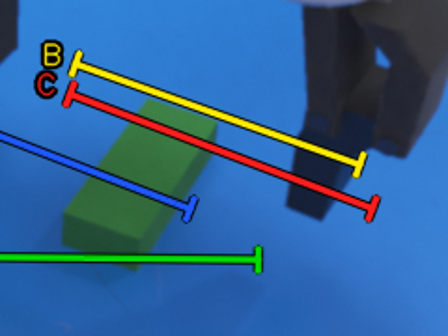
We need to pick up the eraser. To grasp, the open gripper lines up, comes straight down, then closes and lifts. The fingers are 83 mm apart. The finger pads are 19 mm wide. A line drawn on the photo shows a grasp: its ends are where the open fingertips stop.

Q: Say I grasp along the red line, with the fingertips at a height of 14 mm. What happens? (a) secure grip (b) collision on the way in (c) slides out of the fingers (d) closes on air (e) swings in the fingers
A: d
